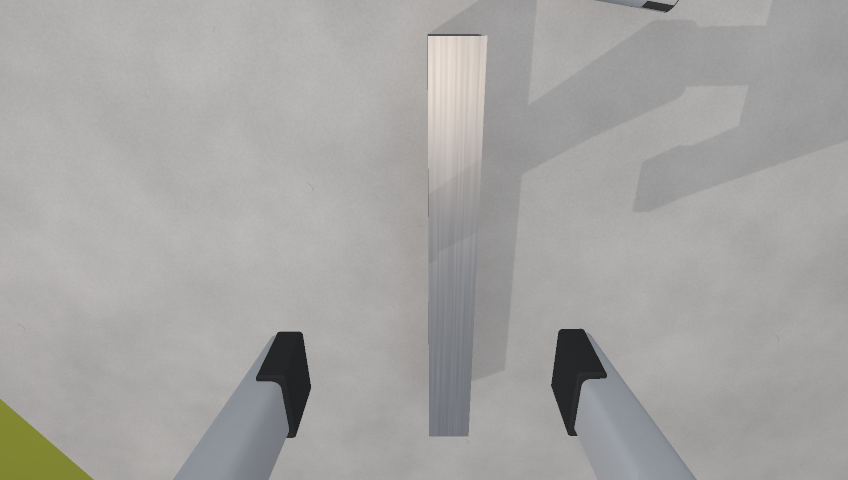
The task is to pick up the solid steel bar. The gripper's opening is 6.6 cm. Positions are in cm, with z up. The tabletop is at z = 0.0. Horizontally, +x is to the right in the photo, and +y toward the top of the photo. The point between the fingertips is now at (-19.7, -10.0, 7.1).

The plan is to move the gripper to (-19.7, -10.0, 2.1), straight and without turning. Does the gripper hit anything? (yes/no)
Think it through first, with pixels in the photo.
Path of the gripper's tip: (430, 359) to (429, 269)
Height above the table: 7.1 cm to 2.1 cm
Nothing is in the way.
Answer: no

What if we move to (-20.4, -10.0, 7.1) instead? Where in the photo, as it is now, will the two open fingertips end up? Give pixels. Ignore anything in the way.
(279, 360) and (525, 358)

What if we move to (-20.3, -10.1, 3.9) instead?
(310, 299) and (510, 297)

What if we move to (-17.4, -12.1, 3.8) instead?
(401, 347) and (589, 346)

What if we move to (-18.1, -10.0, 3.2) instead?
(381, 285) and (572, 283)
